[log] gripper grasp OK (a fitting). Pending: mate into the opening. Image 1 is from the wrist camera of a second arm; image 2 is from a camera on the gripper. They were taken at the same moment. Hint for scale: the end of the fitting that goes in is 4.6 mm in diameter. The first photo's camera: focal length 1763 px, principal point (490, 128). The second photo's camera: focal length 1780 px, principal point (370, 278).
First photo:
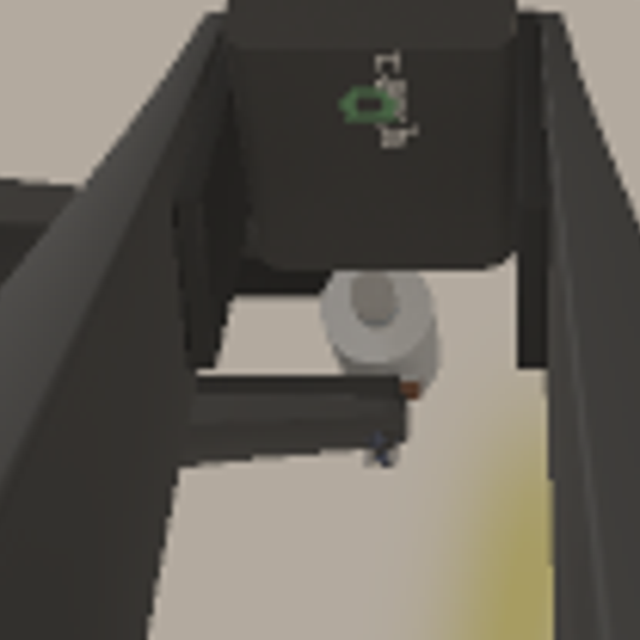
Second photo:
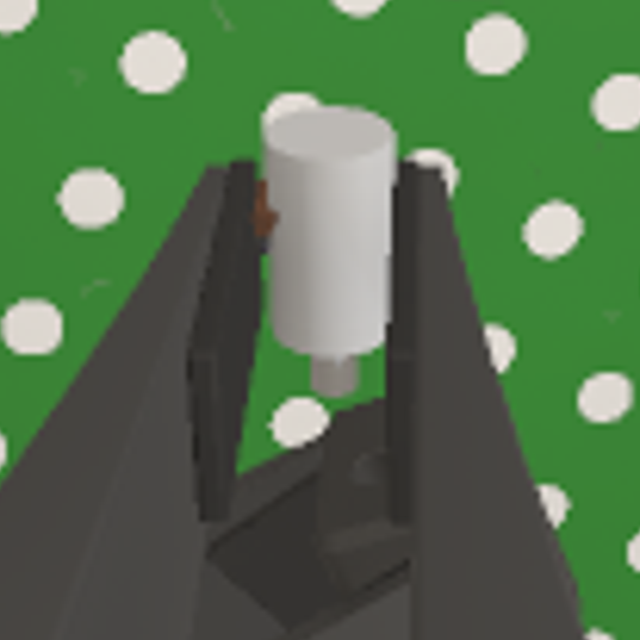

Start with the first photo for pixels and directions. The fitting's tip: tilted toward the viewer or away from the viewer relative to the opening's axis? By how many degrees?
Toward, 20°

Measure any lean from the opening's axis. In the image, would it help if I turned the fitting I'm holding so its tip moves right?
Yes
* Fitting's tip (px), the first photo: (371, 290)
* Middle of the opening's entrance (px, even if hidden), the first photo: (367, 223)
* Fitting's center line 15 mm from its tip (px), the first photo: (382, 327)
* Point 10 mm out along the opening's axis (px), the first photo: (372, 284)
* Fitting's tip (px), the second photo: (334, 385)
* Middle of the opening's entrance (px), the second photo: (374, 468)
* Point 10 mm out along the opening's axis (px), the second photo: (338, 391)
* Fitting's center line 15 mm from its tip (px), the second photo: (331, 252)
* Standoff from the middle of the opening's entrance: 11.0 mm
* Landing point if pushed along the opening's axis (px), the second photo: (373, 469)
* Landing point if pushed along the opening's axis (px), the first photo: (365, 223)

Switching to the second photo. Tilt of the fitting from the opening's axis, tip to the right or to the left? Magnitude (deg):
Left, 20°

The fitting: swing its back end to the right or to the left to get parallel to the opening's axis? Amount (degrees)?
Left, 20°
